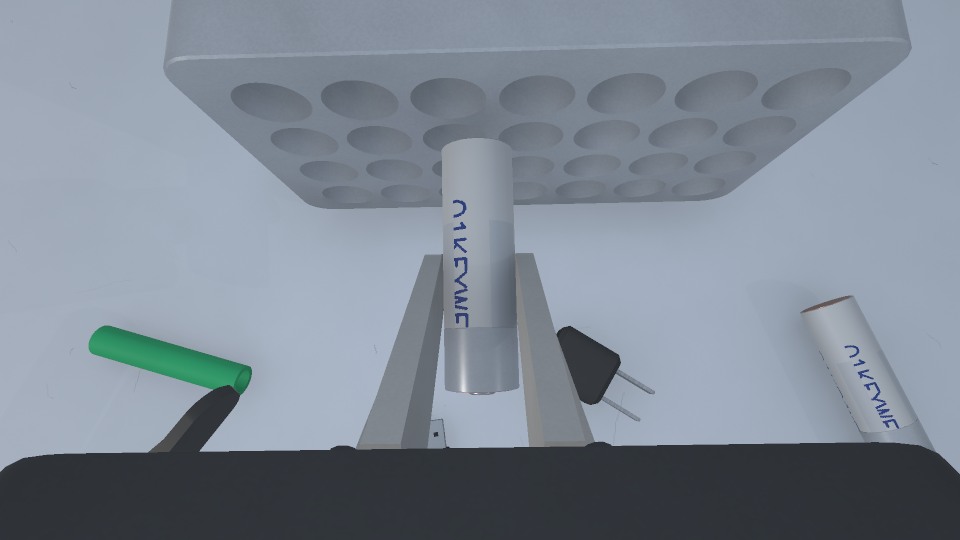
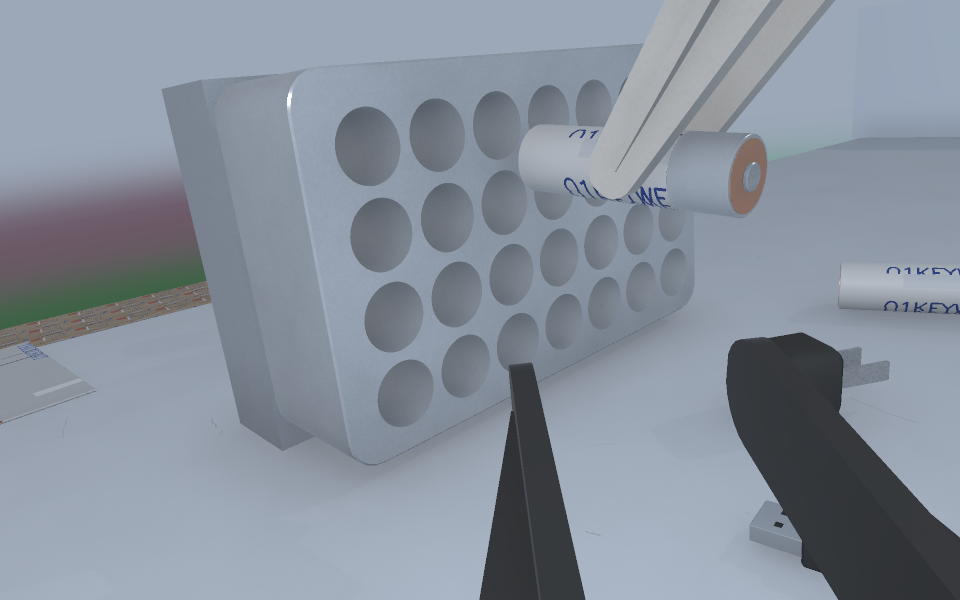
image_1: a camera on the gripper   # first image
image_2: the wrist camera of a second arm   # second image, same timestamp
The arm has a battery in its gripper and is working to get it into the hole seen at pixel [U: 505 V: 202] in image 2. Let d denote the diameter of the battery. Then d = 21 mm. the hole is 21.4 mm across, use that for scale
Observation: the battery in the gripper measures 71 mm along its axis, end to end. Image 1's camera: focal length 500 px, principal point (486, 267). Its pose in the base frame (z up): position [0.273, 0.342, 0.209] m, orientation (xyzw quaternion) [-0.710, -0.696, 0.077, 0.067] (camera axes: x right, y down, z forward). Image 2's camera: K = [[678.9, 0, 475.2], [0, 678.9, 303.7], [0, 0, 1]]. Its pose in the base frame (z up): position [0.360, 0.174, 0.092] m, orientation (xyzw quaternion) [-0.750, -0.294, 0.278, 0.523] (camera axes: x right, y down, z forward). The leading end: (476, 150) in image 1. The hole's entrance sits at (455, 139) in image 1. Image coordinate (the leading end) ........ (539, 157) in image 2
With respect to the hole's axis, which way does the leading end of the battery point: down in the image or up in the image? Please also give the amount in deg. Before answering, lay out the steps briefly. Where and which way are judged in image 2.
Leading end at (539, 157)
50 mm back along its center line: (677, 170)
If it were straight, that would be at (677, 156)
The difference has a component of 13.3 px down in the image
At about 3.8 px/mm, that's 13.3 / 3.8 = 3.5 mm
Its back end leans asin(3.5 / 50) = 4° that way, so its leading end points up in the image
Answer: up, 4°
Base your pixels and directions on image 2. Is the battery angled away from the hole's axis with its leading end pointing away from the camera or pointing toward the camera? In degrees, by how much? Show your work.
Leading end at (539, 157)
50 mm back along its center line: (677, 170)
If it were straight, that would be at (677, 156)
The difference has a component of 1.8 px away from the camera
At about 2.01 px/mm, that's 1.8 / 2.01 = 0.9 mm
Its back end leans asin(0.9 / 50) = 1° that way, so its leading end points toward the camera
Answer: toward, 1°
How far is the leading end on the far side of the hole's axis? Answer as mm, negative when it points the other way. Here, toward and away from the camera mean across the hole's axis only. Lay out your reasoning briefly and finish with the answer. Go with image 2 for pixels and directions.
Image 2: leading end at (539, 157), hole at (505, 202)
Image 1: leading end at (476, 150), hole at (455, 139)
Let g be the gap along the axis, d the offset away from image 2's camera, and s the offset downward in image 2
s ≈ -14.8 mm
In image 2 it looks 10.2 mm out along the axis: 0.7 g + 0.71 d + 0.03 s = 10.2
In image 1 it looks 6.4 mm across the axis (right is positive): 0.99 d - 0.11 s = 6.4
Solving: g = 10.3 mm, d = 4.8 mm
Answer: 4.8
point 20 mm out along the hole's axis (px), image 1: (455, 197)
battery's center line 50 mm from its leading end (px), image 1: (480, 317)
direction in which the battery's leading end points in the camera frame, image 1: [-0.02, -0.99, 0.13]
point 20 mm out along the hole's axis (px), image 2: (550, 205)
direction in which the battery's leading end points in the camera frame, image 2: [-0.68, -0.22, 0.70]
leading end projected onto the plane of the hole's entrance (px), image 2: (516, 158)
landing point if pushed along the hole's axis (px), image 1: (476, 118)
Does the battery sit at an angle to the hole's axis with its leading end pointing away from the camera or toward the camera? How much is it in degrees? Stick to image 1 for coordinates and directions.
toward, 4°
